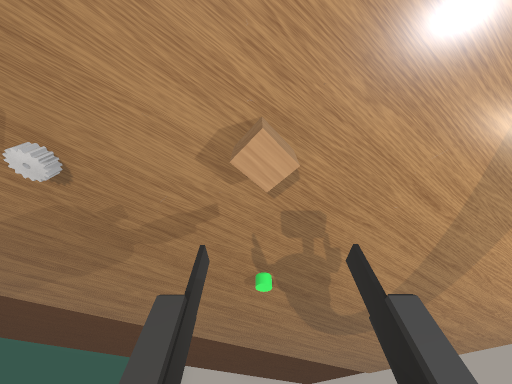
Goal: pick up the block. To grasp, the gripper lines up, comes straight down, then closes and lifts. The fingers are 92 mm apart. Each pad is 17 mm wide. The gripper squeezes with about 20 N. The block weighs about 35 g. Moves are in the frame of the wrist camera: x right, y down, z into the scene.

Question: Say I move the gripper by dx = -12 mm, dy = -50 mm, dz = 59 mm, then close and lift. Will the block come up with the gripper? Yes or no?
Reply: No
